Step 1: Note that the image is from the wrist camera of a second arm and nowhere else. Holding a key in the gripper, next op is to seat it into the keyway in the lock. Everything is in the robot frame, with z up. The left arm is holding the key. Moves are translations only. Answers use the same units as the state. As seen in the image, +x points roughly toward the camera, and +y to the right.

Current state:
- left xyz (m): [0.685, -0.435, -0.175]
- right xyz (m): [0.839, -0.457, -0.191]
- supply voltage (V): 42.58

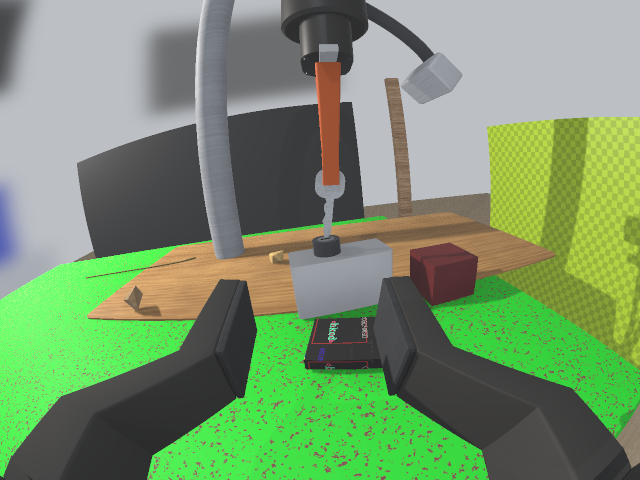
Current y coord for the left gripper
-0.435

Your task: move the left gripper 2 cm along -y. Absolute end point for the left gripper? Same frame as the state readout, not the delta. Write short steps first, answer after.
Now at [0.685, -0.435, -0.175]
Move by [0.000, -0.020, 0.000]
x: 0.685 + 0.000 = 0.685
y: -0.435 - 0.020 = -0.455
z: -0.175 + 0.000 = -0.175
Answer: [0.685, -0.455, -0.175]
